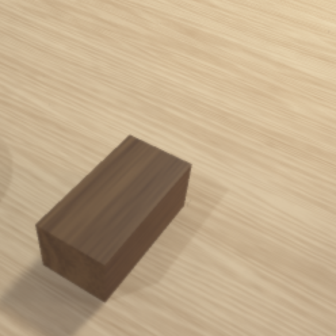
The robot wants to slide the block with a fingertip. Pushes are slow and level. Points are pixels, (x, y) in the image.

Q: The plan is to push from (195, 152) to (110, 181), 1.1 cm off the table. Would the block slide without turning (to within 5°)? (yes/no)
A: no

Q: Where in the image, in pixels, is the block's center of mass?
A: (118, 214)

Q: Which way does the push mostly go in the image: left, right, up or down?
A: left
